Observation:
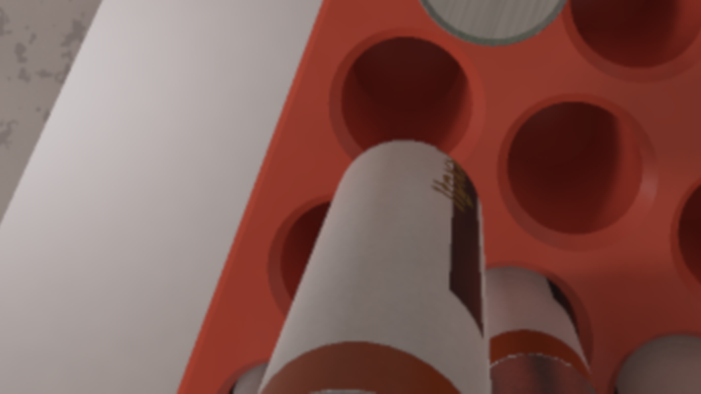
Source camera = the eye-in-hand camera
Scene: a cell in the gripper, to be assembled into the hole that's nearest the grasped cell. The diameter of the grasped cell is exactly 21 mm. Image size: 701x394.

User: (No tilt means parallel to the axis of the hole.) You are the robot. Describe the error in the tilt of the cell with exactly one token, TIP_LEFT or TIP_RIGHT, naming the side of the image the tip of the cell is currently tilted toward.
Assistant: TIP_RIGHT

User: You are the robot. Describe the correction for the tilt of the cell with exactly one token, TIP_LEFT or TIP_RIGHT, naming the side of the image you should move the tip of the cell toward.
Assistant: TIP_LEFT

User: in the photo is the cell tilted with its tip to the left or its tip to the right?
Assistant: right

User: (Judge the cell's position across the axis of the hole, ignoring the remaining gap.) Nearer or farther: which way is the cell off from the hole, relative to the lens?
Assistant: Farther
